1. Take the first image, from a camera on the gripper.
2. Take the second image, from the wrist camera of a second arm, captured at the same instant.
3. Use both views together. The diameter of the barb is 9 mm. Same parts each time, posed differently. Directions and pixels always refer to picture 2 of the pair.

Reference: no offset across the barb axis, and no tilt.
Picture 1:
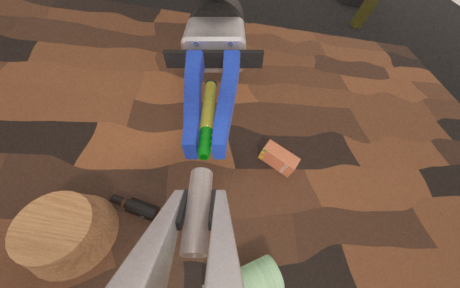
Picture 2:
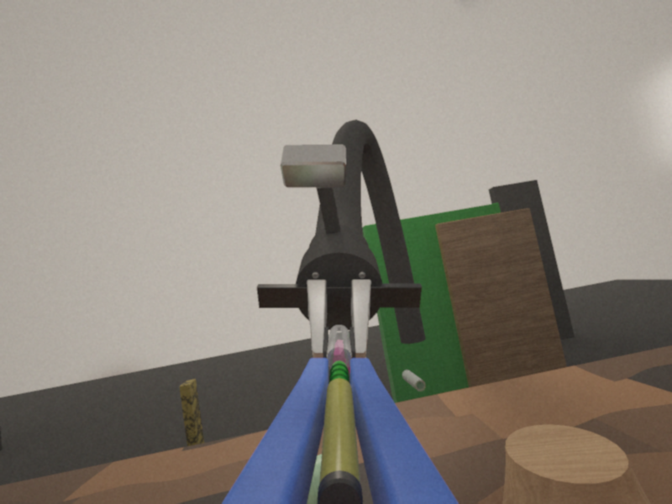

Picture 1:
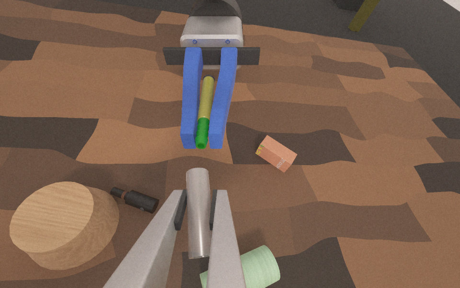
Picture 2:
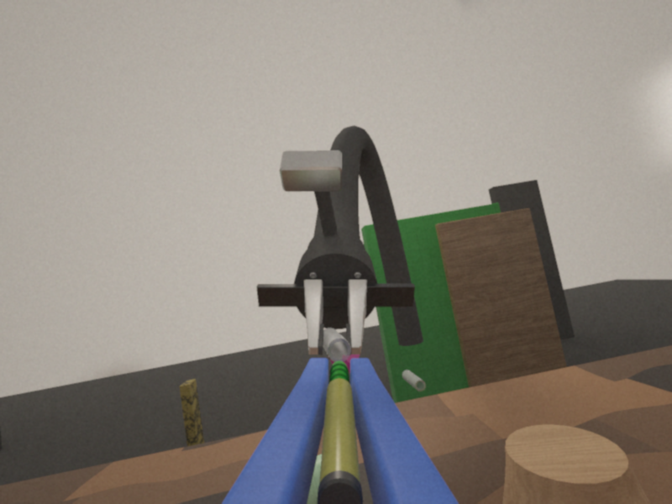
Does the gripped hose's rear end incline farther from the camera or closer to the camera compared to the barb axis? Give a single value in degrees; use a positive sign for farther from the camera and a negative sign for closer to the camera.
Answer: 8

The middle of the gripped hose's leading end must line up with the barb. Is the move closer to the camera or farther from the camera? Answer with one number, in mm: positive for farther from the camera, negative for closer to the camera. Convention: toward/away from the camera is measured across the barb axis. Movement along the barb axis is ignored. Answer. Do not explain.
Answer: 1.3

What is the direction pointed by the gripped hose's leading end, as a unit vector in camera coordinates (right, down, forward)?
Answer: [0.13, -0.12, -0.98]

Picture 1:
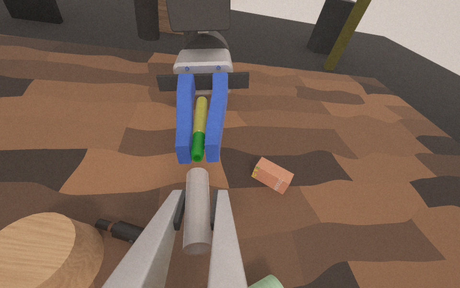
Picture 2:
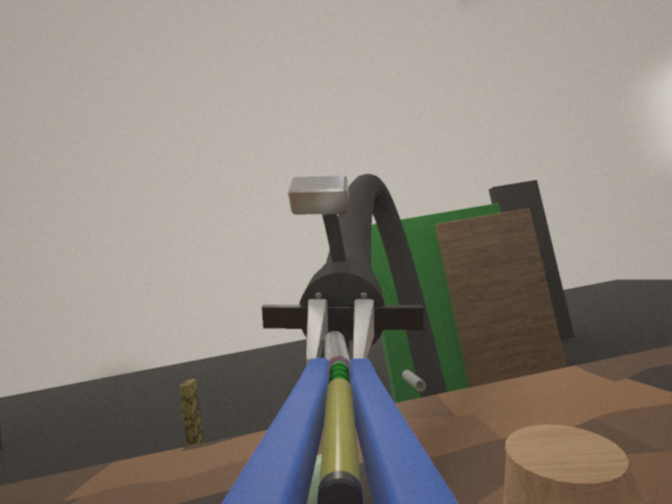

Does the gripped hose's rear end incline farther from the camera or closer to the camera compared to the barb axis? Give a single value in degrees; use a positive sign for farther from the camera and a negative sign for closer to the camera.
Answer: 0

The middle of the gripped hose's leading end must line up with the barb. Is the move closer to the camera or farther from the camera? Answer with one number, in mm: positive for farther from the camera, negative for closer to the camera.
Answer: -4.1

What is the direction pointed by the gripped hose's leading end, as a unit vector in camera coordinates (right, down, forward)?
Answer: [0.04, 0.02, -1.00]

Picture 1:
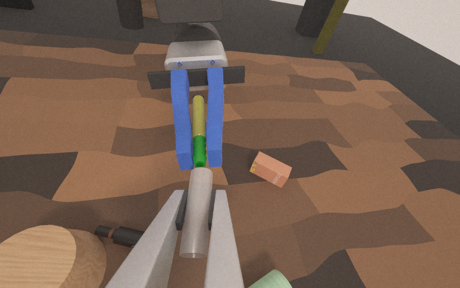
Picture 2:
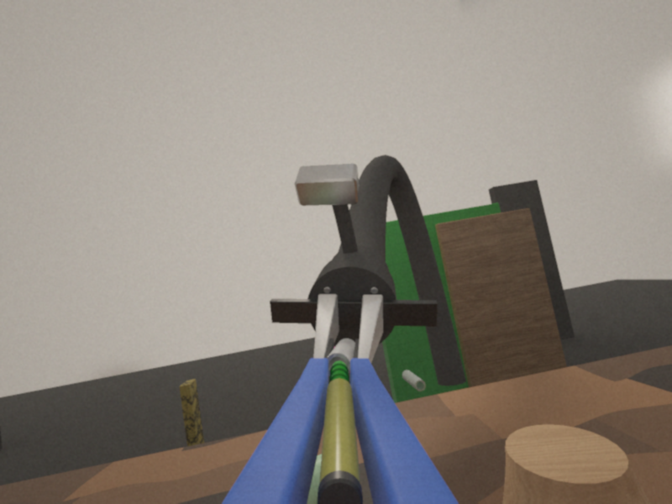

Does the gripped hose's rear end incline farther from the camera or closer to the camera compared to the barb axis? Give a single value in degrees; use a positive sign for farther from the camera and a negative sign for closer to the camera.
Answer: 8

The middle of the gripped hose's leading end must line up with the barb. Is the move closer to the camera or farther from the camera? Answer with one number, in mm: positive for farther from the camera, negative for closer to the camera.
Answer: -1.2

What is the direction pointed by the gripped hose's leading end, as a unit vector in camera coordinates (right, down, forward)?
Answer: [-0.15, -0.12, -0.98]

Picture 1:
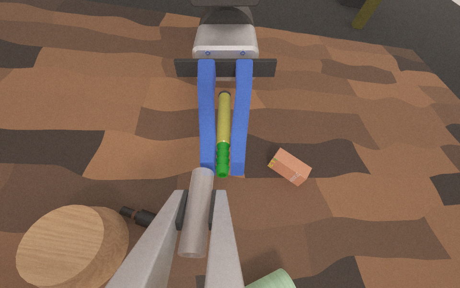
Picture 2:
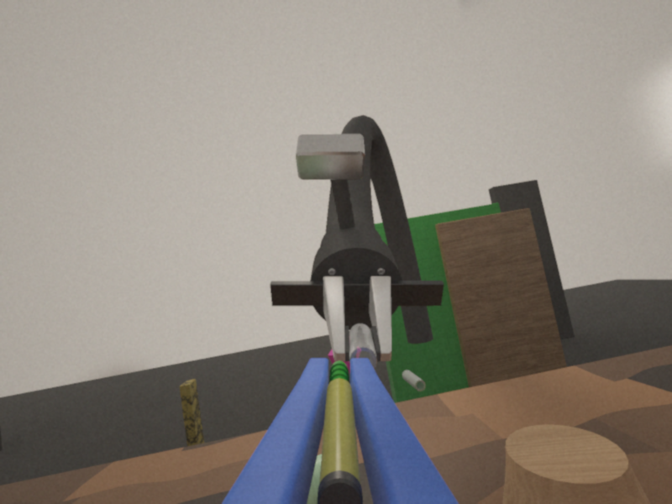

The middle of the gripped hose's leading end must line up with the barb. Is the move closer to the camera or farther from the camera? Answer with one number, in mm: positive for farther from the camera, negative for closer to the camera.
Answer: 2.3

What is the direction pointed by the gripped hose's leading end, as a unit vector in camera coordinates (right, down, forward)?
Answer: [-0.05, 0.01, -1.00]
